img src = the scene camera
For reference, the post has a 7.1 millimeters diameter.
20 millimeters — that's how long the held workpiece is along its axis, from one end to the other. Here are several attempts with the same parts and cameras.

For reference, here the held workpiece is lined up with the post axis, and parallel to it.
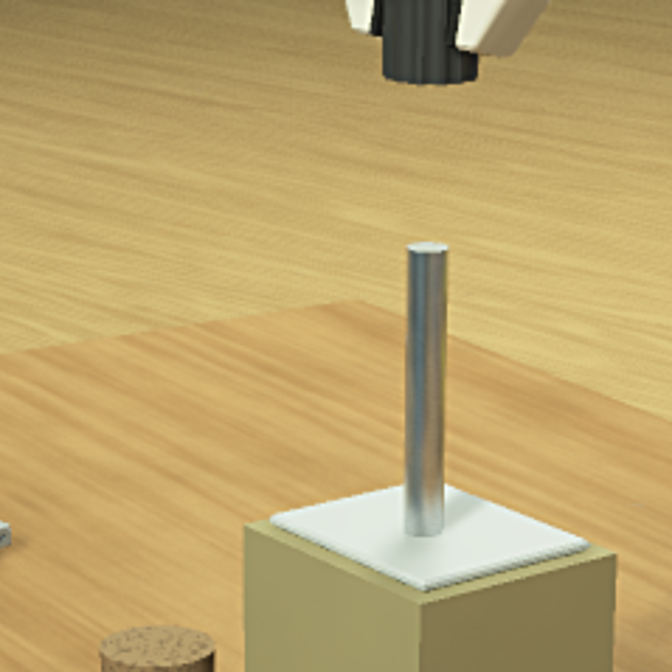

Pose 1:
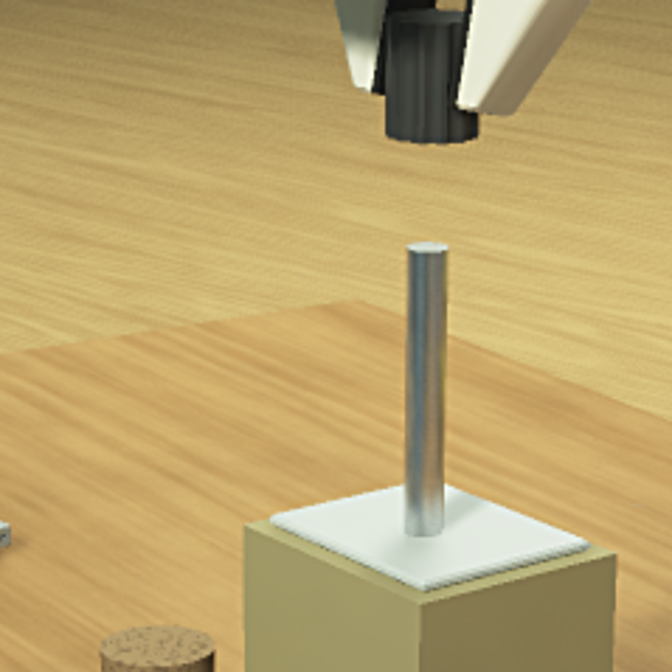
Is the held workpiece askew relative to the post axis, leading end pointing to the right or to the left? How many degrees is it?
0.0°

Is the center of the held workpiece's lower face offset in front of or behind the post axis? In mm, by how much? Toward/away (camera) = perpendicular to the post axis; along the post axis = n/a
Behind, 1.6 mm
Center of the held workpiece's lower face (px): [431, 135]
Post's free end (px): [427, 247]

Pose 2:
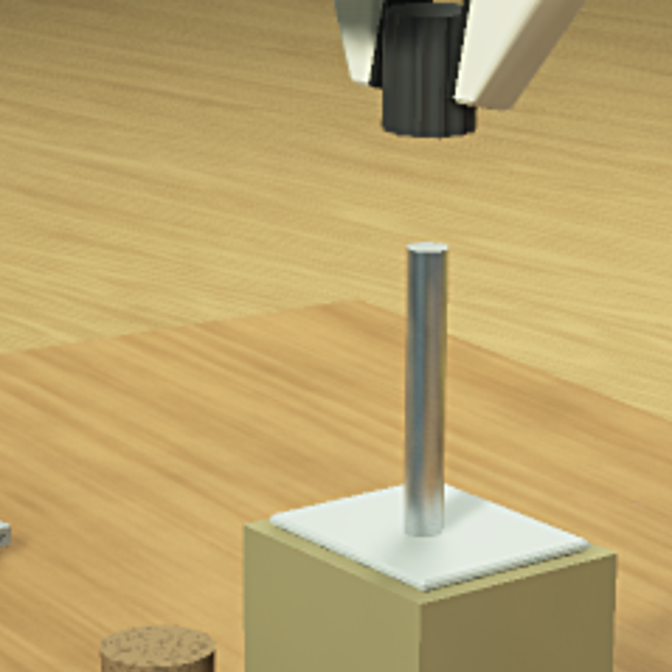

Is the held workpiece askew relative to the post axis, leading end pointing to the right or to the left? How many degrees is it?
Left, 0.3°

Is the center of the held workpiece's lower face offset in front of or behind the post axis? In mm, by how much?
Behind, 0.1 mm
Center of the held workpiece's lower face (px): [429, 129]
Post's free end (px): [427, 247]

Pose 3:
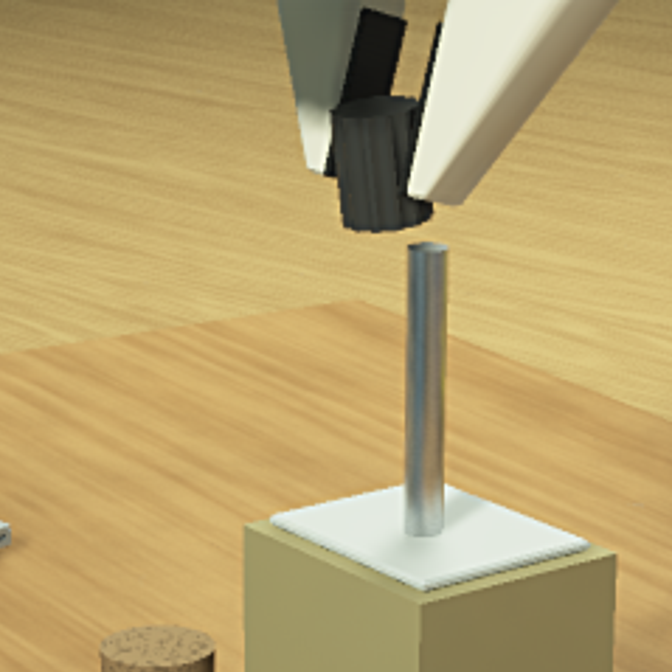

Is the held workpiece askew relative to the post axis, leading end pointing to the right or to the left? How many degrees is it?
Right, 6.5°

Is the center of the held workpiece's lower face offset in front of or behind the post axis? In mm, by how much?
Behind, 7.5 mm
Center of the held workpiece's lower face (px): [388, 220]
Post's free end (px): [427, 247]

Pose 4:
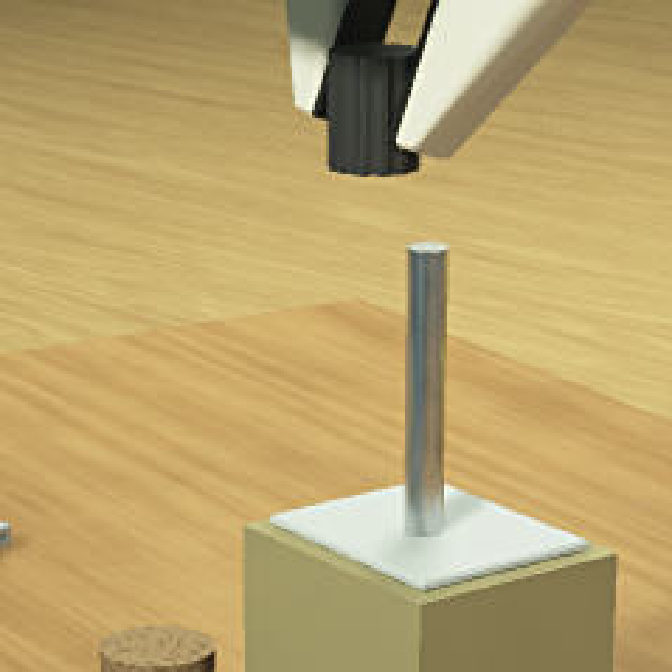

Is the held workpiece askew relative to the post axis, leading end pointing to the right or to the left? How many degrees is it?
0.0°

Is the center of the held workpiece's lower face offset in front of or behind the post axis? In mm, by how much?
Behind, 5.7 mm
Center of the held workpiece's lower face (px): [373, 167]
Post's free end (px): [427, 247]

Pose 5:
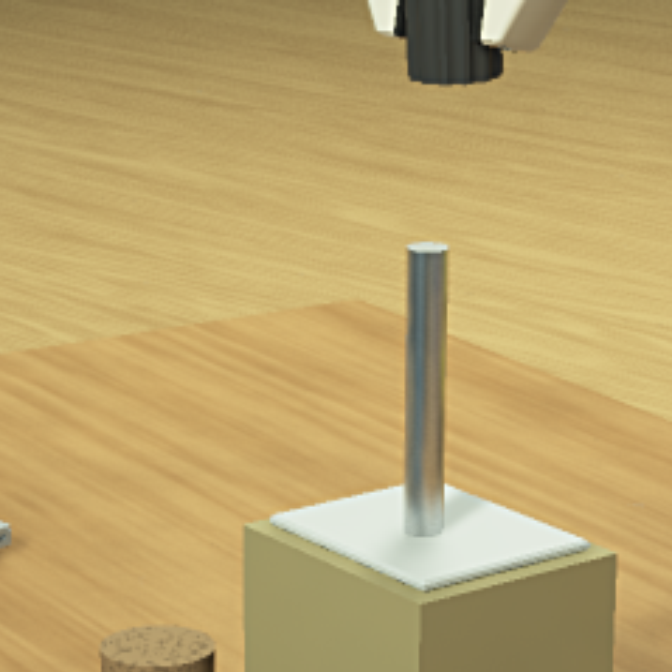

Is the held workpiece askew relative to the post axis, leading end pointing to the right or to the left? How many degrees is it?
Right, 2.6°

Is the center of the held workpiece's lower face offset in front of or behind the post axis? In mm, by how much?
Behind, 2.1 mm
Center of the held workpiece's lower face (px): [455, 74]
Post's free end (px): [427, 247]

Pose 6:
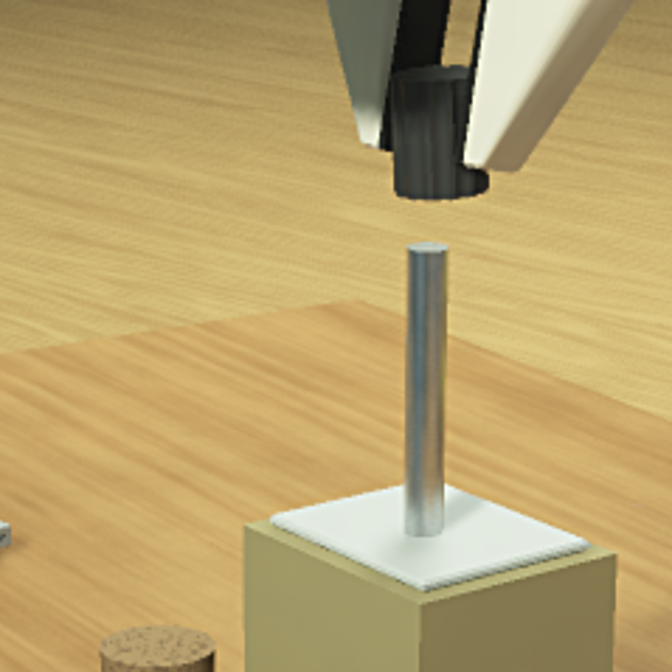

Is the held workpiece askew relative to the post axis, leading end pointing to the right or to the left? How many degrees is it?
Right, 3.5°

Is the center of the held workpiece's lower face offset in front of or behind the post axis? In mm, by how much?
In front, 1.0 mm
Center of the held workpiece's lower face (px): [441, 191]
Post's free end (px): [427, 247]

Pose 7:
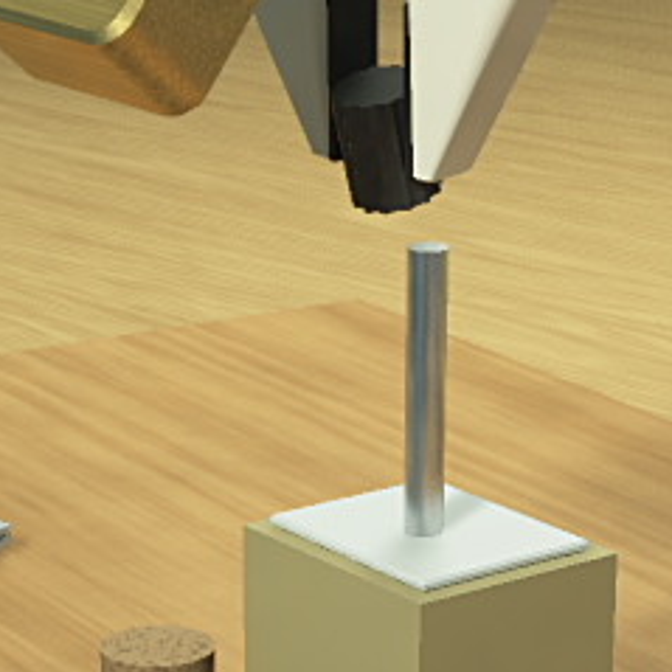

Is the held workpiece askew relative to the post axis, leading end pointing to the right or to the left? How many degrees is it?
Right, 10.6°

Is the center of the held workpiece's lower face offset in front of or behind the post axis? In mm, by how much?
Behind, 4.0 mm
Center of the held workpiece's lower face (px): [396, 192]
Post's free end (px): [427, 247]
